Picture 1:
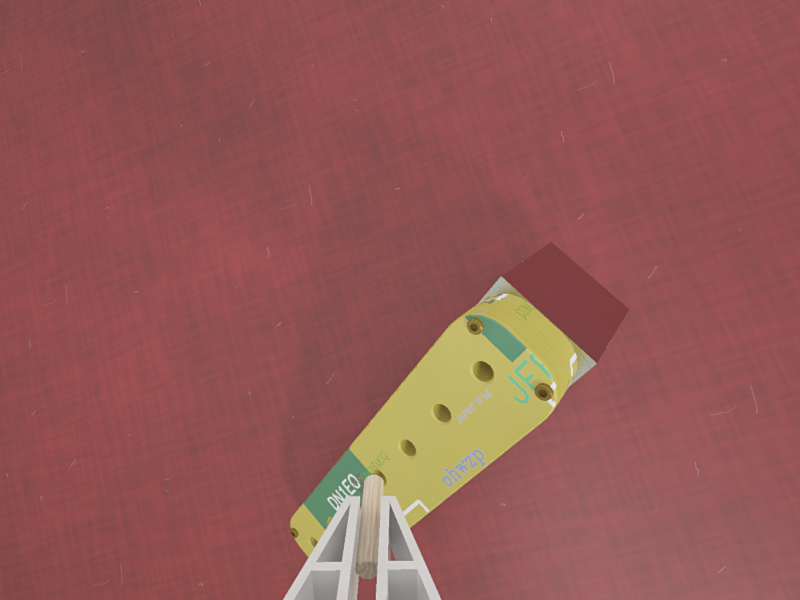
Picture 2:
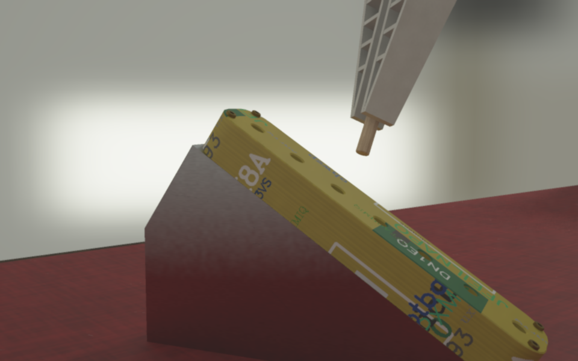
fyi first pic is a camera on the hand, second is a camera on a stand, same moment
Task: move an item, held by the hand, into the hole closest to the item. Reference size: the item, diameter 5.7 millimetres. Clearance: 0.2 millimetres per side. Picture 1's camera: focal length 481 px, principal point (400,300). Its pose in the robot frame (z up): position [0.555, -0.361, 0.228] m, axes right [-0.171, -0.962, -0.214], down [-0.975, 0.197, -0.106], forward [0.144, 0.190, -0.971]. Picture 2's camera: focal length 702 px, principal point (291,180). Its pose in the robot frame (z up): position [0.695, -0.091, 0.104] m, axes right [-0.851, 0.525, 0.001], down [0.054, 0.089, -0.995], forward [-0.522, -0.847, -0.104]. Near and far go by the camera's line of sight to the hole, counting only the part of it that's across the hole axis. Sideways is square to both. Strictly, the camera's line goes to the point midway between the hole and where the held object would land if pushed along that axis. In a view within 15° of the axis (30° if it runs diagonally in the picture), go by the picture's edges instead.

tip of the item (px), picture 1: (374,482)
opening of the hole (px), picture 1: (407,448)
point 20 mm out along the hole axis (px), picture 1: (369,486)
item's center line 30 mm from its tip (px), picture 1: (368,566)
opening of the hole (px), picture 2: (338,189)
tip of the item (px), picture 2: (362,153)
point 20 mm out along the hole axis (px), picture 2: (364,149)
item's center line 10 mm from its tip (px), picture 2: (369,131)
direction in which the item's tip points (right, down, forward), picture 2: [-0.31, 0.92, -0.24]
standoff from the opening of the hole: 17.8 mm
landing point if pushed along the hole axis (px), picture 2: (338,189)
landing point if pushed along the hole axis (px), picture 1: (407,449)
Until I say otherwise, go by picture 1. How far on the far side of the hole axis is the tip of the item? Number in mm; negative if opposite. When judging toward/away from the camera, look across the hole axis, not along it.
0.1
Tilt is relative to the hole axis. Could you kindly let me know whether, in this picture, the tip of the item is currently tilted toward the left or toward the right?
The tip is tilted toward the left.
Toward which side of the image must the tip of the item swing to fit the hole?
Right
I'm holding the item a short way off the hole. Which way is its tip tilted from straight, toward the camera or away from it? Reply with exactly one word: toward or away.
away
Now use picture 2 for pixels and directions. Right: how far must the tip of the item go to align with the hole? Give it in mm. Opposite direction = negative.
-0.2
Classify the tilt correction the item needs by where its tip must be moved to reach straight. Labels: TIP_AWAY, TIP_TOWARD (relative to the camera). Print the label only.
TIP_AWAY
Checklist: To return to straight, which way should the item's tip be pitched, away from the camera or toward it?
The tip should be pitched 31° away from the camera.
